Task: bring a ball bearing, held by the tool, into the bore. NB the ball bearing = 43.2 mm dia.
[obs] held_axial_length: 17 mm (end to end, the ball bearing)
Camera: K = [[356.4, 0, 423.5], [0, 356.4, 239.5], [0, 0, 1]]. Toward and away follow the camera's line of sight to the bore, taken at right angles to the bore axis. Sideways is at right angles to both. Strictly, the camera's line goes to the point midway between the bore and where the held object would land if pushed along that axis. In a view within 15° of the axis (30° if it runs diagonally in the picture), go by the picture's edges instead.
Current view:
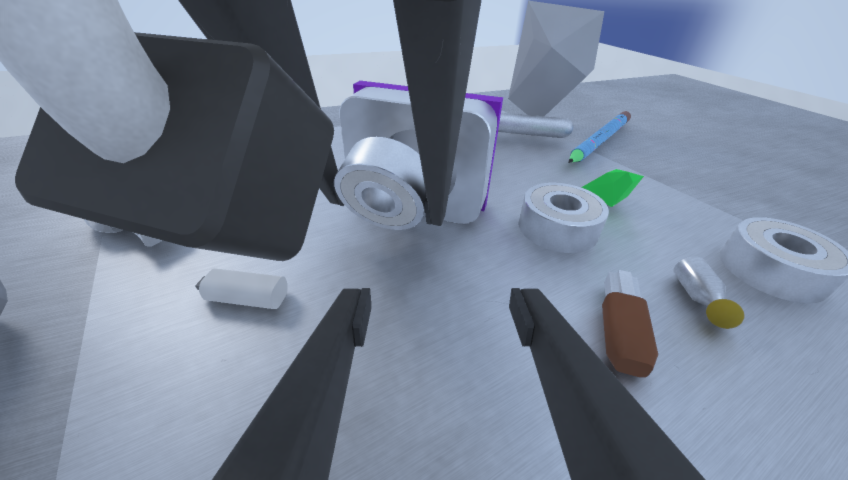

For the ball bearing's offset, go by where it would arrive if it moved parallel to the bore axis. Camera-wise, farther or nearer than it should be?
Nearer
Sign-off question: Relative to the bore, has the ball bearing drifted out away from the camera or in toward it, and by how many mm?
In toward the camera, 3 mm
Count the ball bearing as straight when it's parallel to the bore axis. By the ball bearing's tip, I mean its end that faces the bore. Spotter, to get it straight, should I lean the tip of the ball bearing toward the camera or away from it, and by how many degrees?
Away from the camera, 15°
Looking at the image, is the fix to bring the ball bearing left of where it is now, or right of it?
The fix is to bring it right.
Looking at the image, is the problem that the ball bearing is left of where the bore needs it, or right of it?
It's left of it.
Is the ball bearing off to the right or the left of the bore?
It's off to the left.
